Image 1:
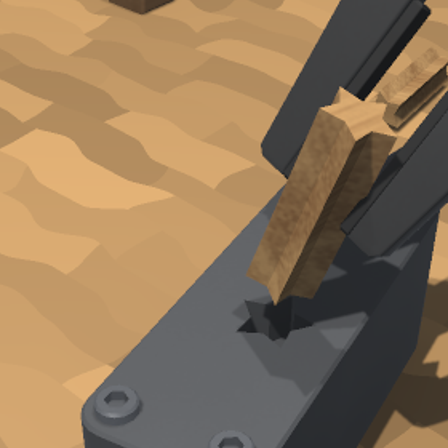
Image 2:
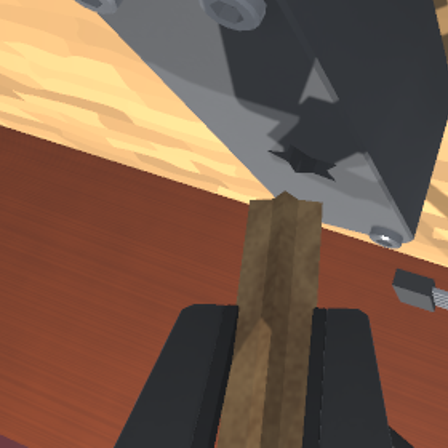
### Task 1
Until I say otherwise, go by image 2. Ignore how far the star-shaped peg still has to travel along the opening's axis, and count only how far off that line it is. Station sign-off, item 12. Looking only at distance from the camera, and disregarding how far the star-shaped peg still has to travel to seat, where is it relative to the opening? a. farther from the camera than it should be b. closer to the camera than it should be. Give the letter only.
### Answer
b

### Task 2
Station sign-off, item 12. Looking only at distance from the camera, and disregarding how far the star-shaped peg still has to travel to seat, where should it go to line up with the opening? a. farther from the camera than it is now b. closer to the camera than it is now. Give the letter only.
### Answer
a

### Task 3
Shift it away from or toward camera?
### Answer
Away

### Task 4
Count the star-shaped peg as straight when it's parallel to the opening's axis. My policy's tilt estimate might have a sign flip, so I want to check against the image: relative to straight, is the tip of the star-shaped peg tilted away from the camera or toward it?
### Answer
The tip is tilted away from the camera.

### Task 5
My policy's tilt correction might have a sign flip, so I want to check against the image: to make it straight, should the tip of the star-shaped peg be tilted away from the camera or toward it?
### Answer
The tip should be tilted toward the camera.

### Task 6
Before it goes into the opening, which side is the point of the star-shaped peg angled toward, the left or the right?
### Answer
It's angled toward the left.

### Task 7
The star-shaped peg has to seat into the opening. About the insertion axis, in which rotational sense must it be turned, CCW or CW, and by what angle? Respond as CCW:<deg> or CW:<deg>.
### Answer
CCW:17

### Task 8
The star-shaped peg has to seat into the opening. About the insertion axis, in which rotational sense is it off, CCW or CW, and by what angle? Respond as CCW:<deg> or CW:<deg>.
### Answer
CW:17

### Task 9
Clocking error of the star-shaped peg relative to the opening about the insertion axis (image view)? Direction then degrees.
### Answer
CW 17 deg
